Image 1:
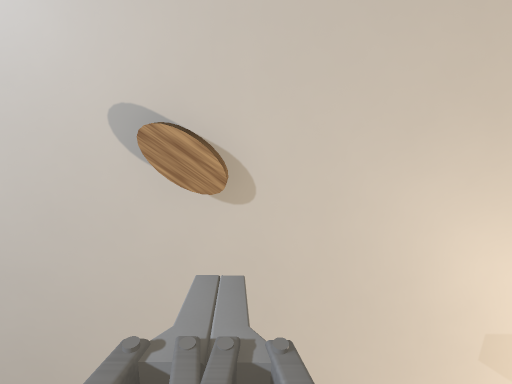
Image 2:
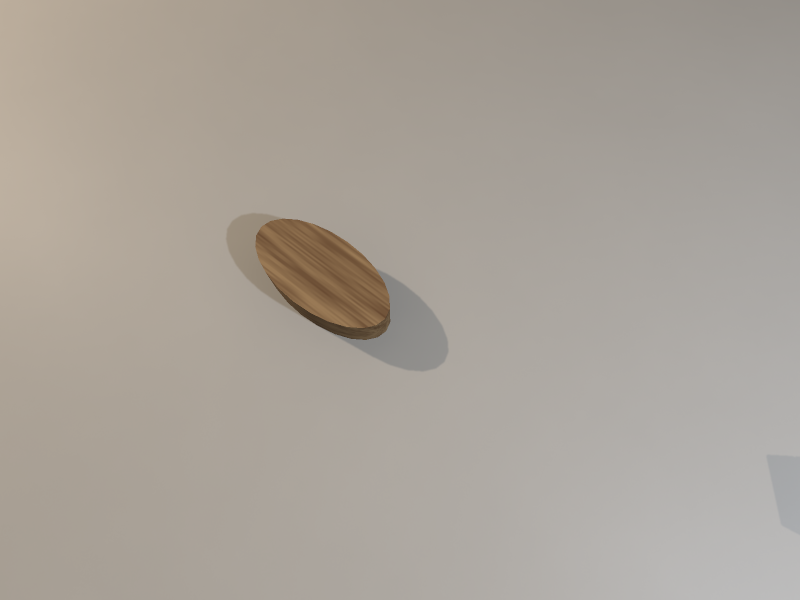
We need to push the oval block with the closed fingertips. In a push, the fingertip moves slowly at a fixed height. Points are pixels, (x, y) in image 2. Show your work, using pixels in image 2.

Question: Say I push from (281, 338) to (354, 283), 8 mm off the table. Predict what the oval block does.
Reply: Center of mass: (324, 279)
Looking along the push, its line passes 11 mm right of the center of mass.
Pushing on the right turns it counterclockwise.
Answer: It slides, and turns counterclockwise by about 50° (seen from above).
